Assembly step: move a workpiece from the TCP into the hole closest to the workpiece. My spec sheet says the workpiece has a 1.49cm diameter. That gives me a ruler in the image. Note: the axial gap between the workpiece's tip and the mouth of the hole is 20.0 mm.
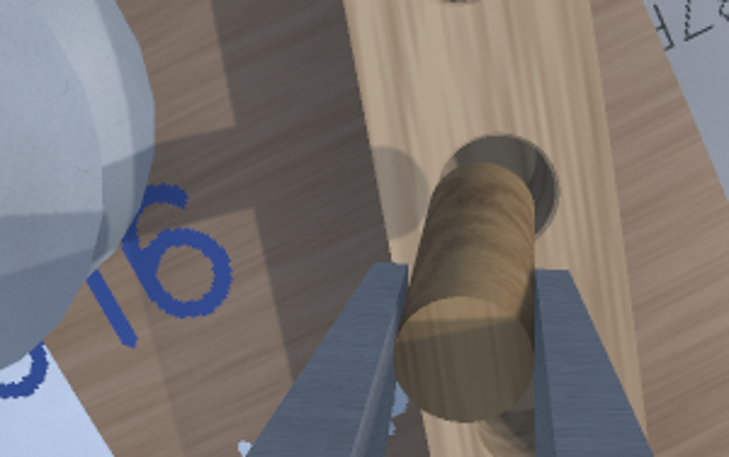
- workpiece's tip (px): [481, 212]
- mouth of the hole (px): [496, 195]
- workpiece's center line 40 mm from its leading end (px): [466, 335]
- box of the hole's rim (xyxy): [436, 136, 555, 251]
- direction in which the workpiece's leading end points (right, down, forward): [0.07, -0.25, 0.97]
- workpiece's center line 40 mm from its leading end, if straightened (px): [516, 317]
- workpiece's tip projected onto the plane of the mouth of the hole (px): [469, 176]
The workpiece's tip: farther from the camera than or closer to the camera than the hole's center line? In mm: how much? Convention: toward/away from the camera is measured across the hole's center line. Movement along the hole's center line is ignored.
closer, 4 mm
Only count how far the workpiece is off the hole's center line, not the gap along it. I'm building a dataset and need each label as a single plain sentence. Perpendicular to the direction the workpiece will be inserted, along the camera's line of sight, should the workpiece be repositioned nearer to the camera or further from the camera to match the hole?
It should be repositioned further from the camera.
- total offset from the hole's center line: 5 mm
